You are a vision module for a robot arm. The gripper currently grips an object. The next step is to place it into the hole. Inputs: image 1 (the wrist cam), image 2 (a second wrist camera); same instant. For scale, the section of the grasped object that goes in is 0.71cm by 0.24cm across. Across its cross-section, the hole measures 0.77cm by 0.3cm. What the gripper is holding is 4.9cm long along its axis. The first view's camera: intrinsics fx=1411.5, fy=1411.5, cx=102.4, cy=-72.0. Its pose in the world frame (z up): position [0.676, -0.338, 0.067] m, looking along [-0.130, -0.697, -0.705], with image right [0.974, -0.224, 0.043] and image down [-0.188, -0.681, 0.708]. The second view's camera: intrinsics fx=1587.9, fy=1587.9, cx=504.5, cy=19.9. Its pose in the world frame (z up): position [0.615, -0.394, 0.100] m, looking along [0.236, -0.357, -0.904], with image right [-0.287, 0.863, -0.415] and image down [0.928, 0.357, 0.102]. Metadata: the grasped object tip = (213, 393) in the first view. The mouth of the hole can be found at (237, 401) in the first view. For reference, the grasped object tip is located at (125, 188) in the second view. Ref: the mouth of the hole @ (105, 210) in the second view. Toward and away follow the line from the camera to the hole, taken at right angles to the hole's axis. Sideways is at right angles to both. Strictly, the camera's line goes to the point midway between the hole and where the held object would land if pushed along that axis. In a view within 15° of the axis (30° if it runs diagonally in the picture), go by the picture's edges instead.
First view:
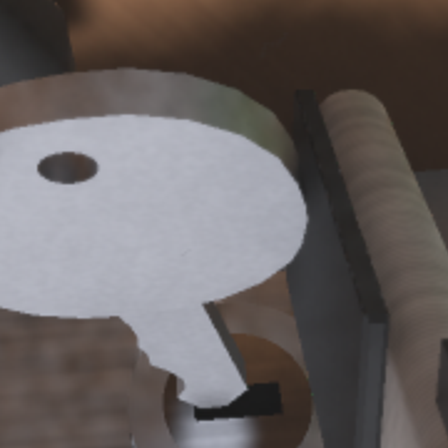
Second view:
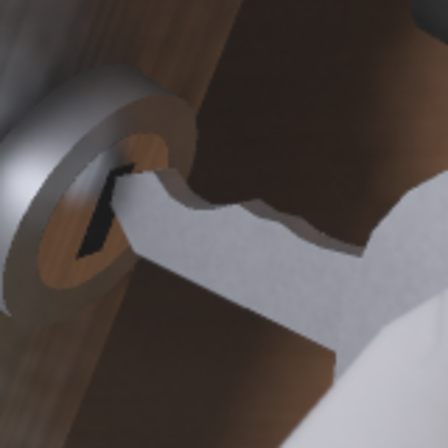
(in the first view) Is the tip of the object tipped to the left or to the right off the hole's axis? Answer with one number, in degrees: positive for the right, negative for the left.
11
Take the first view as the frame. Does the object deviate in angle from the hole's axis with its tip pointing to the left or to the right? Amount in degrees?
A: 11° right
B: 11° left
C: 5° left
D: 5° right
A
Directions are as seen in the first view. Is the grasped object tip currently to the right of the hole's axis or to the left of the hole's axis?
Left
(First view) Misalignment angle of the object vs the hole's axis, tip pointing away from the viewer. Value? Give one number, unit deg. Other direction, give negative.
4
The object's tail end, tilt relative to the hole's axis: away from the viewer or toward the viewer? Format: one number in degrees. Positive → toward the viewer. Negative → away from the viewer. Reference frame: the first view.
4
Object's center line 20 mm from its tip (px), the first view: (156, 296)
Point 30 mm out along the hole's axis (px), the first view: (227, 211)
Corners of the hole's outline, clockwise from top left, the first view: (192, 389), (278, 382), (283, 414), (195, 421)
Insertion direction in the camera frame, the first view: [0.09, 0.70, 0.71]
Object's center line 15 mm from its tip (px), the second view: (288, 265)
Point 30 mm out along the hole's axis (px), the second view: (437, 443)
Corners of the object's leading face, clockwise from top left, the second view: (116, 176), (139, 172), (133, 199), (110, 204)
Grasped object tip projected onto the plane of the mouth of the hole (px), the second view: (120, 185)
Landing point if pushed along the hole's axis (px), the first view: (213, 395)
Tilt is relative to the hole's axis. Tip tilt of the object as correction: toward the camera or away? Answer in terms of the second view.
As correction, the tip should be tilted 9° toward the camera.
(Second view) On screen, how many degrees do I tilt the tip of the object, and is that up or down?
7°, up
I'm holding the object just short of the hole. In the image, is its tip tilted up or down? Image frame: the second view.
Down
